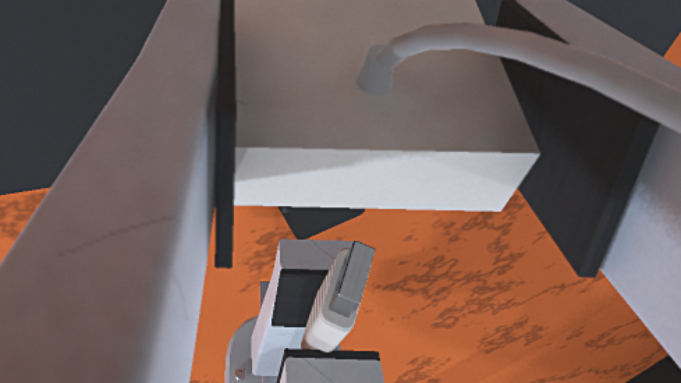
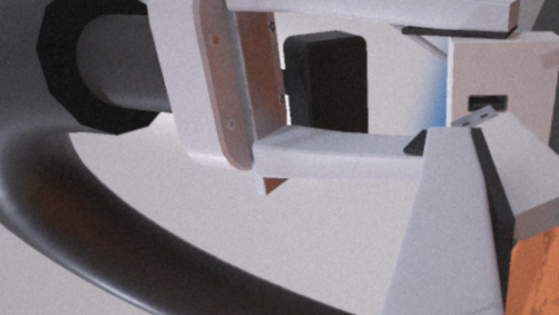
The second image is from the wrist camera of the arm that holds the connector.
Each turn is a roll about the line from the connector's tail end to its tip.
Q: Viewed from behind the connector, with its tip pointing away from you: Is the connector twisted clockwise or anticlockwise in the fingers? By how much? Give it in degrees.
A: anticlockwise, 22°
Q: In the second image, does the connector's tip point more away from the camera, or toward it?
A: away
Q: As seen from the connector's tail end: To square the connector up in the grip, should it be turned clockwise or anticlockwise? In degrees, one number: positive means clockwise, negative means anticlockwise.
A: 22
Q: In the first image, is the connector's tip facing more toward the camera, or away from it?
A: toward
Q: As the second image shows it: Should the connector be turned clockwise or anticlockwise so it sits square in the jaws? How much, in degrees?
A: clockwise, 22°
